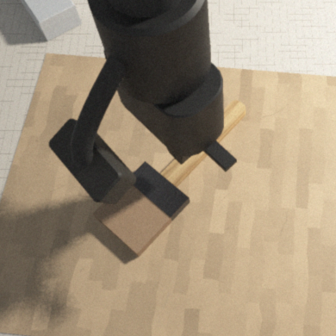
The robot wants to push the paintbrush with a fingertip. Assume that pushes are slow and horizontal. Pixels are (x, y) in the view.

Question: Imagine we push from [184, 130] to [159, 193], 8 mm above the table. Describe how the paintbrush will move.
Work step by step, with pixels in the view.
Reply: In the view, it goes mostly down.
The center of mass is at [166, 183].
The push's line passes through the center of mass.
Pushing down, through the center of mass, slides it with almost no turn.
Answer: It slides along with almost no turn.
